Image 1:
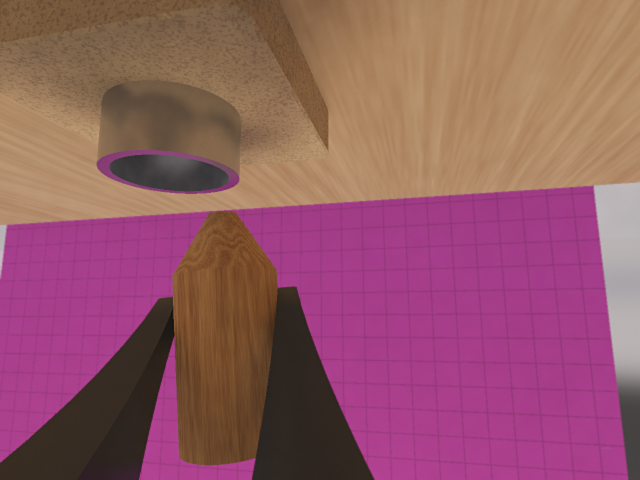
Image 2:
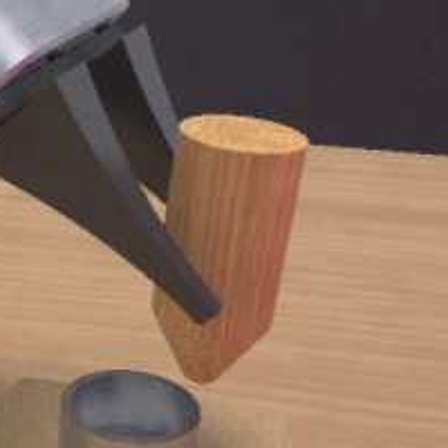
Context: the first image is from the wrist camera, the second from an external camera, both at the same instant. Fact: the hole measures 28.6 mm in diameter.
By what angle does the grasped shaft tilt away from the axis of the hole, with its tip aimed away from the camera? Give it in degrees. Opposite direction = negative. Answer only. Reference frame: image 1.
0
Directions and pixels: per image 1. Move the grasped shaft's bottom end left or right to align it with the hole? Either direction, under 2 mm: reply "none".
left
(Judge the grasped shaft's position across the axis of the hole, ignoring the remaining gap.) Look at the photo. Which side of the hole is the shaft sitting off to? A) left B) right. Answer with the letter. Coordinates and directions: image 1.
B
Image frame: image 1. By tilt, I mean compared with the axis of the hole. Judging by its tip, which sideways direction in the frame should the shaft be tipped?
Right
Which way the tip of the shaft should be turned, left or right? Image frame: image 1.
It should be turned to the right.
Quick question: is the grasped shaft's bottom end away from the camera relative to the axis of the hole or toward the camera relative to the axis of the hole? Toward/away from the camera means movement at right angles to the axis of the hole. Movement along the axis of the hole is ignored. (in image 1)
away
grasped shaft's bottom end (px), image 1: [222, 214]
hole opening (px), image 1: [172, 175]
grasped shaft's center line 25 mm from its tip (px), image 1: [227, 302]
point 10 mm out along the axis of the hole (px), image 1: [170, 213]
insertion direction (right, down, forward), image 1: [-0.01, -0.99, 0.16]
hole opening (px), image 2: [130, 405]
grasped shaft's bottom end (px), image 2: [199, 376]
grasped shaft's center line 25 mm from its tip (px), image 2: [216, 283]
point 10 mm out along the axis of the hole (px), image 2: [133, 370]
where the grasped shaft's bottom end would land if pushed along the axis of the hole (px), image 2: [196, 400]
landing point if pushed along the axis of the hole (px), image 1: [223, 190]
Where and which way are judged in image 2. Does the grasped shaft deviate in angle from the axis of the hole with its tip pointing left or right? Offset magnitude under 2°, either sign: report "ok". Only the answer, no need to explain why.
left
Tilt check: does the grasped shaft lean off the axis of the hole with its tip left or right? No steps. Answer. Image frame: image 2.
left
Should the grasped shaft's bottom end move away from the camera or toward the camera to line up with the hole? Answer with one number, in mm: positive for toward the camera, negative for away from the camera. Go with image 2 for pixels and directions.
6.3
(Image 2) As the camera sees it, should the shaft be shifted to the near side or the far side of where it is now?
the near side
